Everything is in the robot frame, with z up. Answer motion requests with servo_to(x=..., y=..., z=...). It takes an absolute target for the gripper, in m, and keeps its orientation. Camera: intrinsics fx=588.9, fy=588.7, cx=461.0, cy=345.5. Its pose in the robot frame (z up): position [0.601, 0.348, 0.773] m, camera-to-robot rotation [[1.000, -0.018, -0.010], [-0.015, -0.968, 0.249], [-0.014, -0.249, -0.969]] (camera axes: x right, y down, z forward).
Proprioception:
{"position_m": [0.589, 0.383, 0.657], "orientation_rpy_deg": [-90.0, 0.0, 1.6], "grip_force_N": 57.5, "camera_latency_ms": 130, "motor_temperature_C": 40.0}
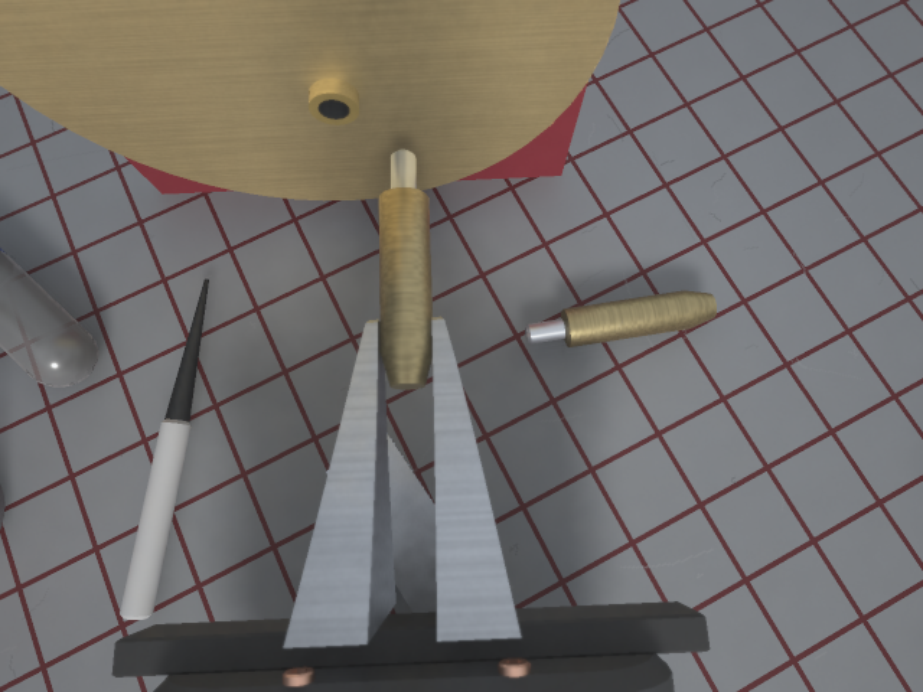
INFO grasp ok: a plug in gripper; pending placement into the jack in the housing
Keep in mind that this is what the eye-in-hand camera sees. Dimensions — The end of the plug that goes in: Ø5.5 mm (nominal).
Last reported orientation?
[-90.0, 0.0, 1.6]

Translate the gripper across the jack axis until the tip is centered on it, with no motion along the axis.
servo_to(x=0.577, y=0.383, z=0.669)

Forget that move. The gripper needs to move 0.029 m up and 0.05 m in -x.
servo_to(x=0.539, y=0.383, z=0.686)
